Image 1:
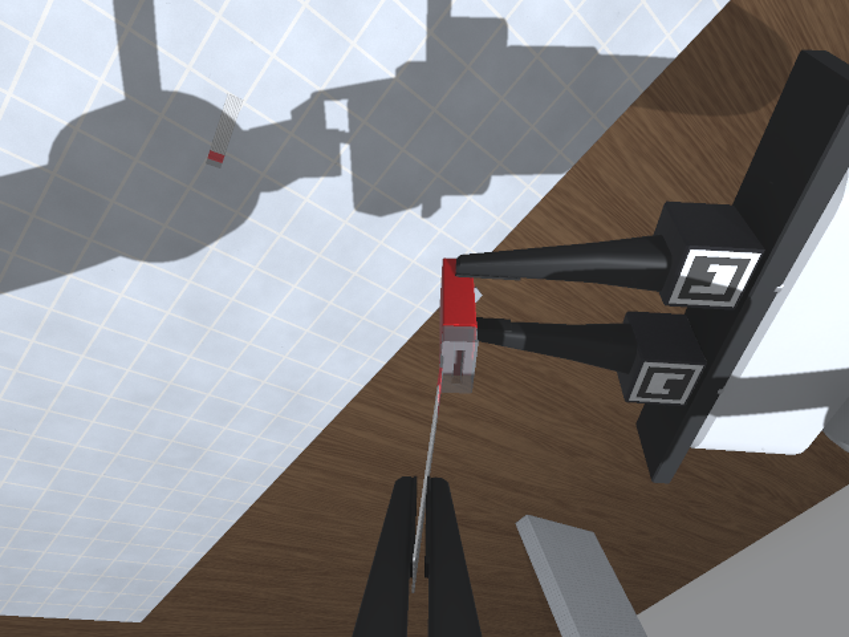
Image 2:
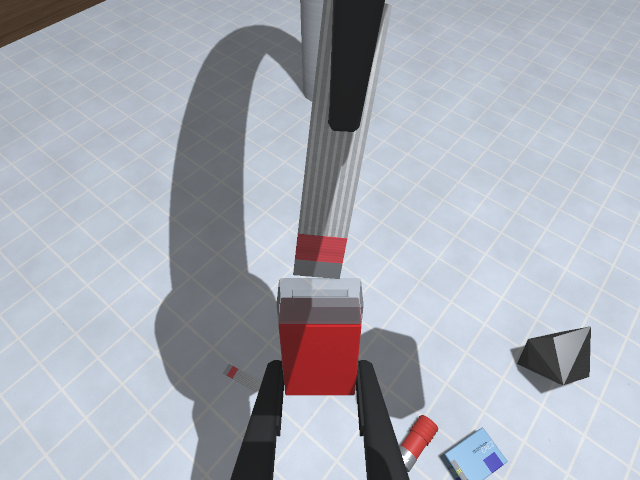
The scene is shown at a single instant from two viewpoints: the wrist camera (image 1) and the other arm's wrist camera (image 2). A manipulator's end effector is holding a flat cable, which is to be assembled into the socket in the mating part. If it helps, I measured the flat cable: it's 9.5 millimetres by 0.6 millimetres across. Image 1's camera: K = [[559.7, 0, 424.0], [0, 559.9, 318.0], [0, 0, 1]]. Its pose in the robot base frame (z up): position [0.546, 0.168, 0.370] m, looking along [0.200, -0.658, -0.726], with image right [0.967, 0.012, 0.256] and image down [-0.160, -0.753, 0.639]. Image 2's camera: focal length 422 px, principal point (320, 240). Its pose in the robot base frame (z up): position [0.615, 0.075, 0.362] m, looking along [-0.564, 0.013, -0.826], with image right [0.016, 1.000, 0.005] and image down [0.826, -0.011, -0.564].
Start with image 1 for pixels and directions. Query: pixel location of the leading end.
(441, 372)

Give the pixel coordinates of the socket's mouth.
(457, 368)

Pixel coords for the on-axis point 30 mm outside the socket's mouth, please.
(461, 485)

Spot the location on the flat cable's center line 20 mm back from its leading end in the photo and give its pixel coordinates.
(432, 437)

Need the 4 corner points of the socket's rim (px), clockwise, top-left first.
(455, 351), (463, 351), (460, 384), (452, 384)

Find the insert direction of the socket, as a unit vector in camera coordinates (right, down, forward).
[0.02, -0.66, 0.75]

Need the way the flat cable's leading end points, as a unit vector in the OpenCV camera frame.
[0.11, -0.55, 0.82]

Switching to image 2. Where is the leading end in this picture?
(316, 276)

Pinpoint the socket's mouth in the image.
(320, 292)

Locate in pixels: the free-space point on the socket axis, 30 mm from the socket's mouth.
(320, 155)

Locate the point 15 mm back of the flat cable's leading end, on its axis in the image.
(326, 212)

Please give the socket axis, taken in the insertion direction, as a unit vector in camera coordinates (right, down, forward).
[0.00, 0.77, 0.64]

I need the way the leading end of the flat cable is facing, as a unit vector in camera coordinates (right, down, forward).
[-0.12, 0.82, 0.56]

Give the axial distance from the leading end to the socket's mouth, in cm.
0.08

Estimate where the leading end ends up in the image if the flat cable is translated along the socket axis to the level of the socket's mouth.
(316, 278)

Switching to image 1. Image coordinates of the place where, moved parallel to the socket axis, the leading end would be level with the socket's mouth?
(441, 370)

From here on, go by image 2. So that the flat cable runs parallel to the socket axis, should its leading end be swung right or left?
Right

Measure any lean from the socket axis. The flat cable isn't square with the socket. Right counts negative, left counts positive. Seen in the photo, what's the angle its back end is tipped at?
-7.0°

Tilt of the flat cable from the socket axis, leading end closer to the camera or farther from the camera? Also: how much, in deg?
5.3 deg closer

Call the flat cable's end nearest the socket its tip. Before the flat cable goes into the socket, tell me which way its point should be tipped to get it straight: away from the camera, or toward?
Away

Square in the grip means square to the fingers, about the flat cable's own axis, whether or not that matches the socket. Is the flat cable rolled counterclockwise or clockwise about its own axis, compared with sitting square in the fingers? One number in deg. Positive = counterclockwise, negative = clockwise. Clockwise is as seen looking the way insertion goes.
-0.3

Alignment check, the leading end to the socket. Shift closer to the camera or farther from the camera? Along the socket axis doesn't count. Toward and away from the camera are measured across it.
Closer

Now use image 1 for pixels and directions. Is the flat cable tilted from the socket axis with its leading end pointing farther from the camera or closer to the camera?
Farther

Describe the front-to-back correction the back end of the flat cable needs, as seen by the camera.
Leaning away from the camera
